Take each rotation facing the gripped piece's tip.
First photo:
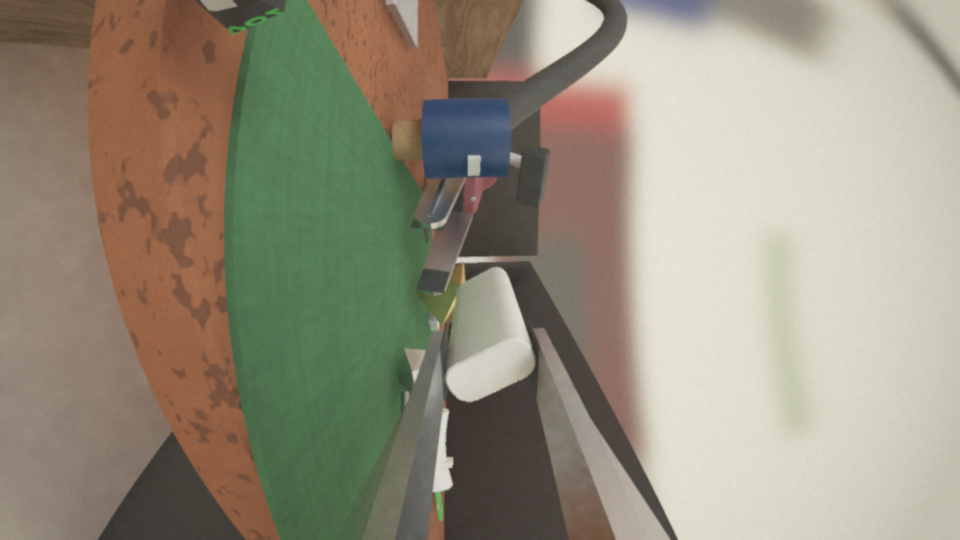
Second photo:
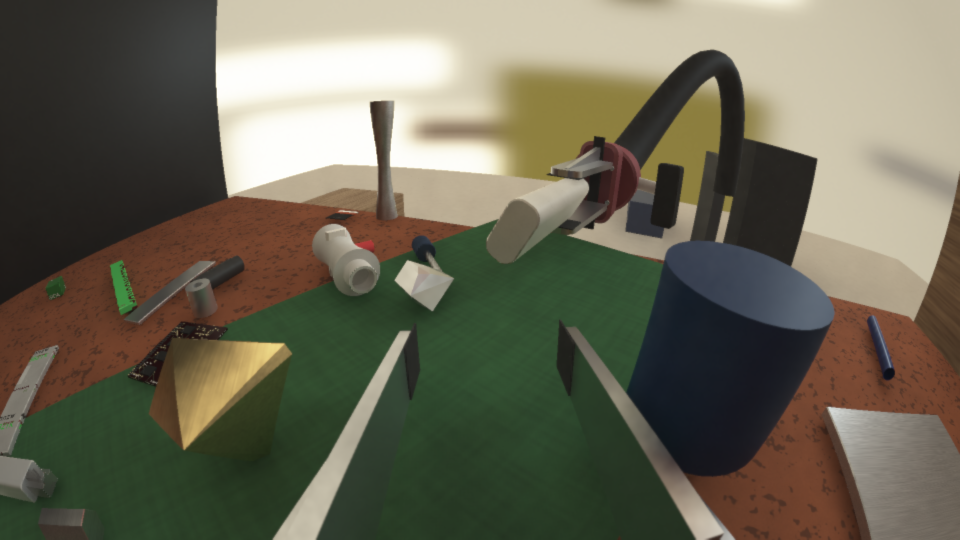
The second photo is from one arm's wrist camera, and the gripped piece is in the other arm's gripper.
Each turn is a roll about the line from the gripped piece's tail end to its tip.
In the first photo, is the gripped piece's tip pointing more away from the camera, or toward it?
Away
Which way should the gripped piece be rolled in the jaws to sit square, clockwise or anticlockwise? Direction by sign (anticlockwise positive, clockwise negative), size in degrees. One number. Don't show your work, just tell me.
27
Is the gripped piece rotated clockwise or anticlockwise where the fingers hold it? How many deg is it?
27° clockwise
